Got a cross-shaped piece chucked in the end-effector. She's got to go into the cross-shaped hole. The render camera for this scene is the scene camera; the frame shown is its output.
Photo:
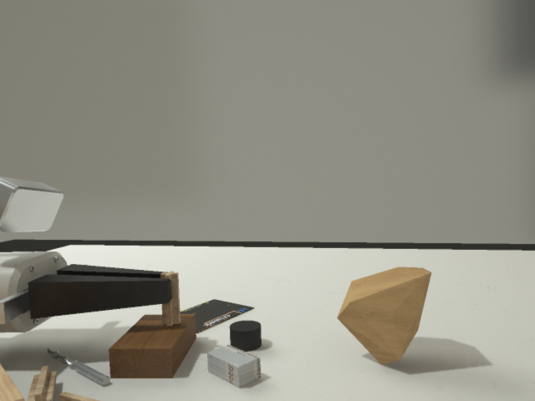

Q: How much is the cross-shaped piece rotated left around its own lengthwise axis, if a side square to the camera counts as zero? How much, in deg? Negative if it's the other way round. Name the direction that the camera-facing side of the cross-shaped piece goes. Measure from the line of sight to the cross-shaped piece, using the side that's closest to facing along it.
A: 17
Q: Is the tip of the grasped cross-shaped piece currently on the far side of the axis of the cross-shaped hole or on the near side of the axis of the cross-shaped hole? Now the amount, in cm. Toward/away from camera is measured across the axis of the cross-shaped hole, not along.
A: Unclear from this view: somewhere between 0.30 cm to the near side and 0.70 cm to the far side. A closer look or another angle would help.
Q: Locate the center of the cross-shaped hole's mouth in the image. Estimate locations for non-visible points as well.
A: [171, 324]
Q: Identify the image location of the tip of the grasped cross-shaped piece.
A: [171, 323]
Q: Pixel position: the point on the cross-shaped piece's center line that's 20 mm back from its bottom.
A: [170, 299]
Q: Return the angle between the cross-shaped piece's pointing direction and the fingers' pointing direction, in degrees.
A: 90
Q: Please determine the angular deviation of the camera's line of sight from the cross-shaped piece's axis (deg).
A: 71
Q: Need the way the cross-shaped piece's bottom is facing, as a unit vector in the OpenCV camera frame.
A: [0.03, 1.00, 0.07]
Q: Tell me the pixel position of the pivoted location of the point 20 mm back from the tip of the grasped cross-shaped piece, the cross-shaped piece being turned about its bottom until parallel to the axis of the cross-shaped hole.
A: [170, 299]
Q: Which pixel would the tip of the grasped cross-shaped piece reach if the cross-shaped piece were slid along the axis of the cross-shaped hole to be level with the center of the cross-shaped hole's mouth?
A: [171, 324]
